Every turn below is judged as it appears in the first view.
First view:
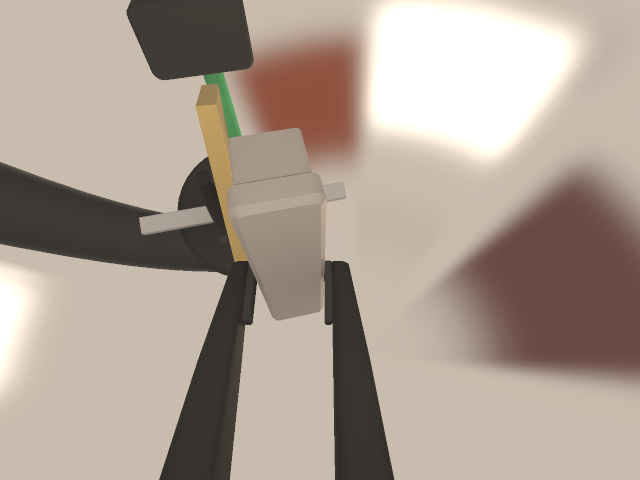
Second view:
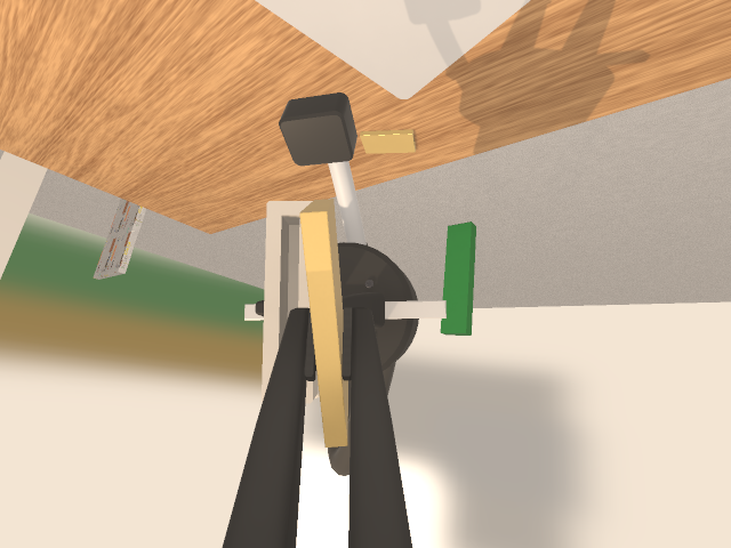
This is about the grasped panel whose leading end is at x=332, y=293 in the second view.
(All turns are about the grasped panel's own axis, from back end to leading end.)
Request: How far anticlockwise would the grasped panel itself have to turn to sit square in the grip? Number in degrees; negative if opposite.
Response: 3.0
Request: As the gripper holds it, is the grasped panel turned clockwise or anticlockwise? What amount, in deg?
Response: clockwise, 3.0°
